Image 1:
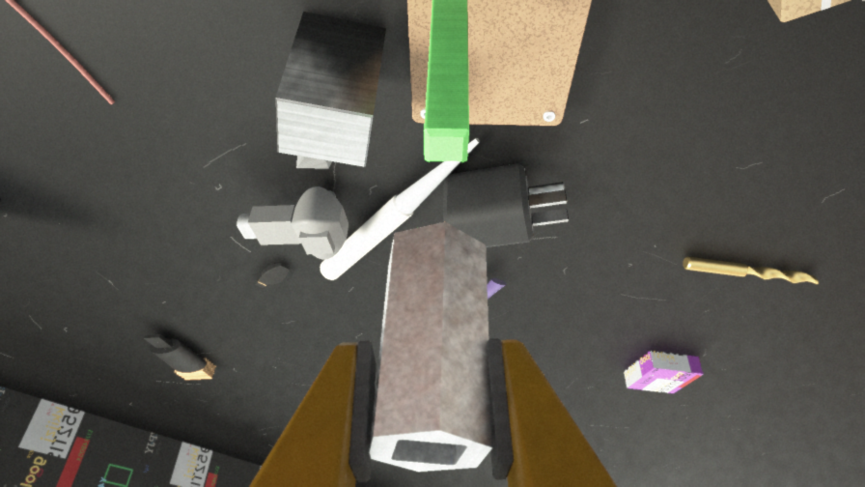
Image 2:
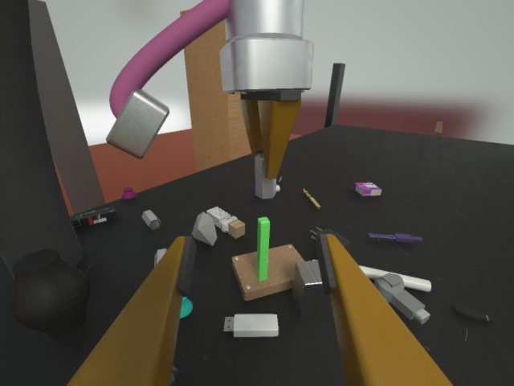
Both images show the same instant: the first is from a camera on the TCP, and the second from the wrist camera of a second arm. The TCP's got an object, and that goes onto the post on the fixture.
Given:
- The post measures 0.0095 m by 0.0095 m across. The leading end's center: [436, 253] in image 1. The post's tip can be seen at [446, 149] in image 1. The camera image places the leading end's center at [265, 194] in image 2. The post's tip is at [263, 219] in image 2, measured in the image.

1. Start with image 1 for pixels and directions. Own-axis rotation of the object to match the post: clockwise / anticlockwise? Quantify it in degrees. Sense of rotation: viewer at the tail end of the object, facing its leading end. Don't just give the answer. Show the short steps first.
Across its leading end, its midline runs from [391, 247] to [479, 259]
Matched to the post, that would run from [391, 252] to [480, 254]
So it's rolled about 9° clockwise
Answer: Anticlockwise, 9 degrees

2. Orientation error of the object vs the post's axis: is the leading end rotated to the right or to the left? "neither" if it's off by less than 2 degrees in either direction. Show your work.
Leading end at [436, 253]
30 mm back along its center line: [429, 411]
If it were straight, that would be at [430, 414]
The difference has a component of 0.5 px to the left
At about 6.59 px/mm, that's 0.5 / 6.59 = 0.1 mm
Its tail end leans asin(0.1 / 30) = 0° that way
Answer: neither

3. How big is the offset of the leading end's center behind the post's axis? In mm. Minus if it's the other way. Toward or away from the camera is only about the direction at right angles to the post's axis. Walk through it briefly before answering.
Image 1: leading end at [436, 253], post at [446, 149]
Image 2: leading end at [265, 194], post at [263, 219]
Let g be the gap along the axis, d the offset away from image 1's camera, and s the offset to the right in image 1
s ≈ -1.4 mm
In image 1 it looks 19.1 mm out along the axis: 0.69 g + 0.72 d + 0.01 s = 19.1
In image 2 it looks 0.9 mm across the axis (right is positive): 0.93 d - 0.37 s = 0.9
Solving: g = 27.3 mm, d = 0.4 mm
Answer: +0.4

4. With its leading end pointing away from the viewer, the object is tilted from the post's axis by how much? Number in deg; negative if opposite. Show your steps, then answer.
If it were straight, the object would be seen about 55° from end-on
It's seen about 53° from end-on
Its tail end leans 55 - 53 = 2° toward the viewer, so its leading end points away from the viewer
Answer: +2
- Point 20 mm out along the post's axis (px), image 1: [444, 222]
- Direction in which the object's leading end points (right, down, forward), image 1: [0.04, -0.78, 0.62]
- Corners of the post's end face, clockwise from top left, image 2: [258, 217], [266, 216], [269, 220], [261, 222]
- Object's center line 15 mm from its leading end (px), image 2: [265, 179]
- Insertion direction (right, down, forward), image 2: [-0.02, 0.90, 0.43]
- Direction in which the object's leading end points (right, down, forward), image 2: [0.01, 0.90, 0.44]
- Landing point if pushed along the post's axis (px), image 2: [264, 219]
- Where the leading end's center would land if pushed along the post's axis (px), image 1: [439, 150]
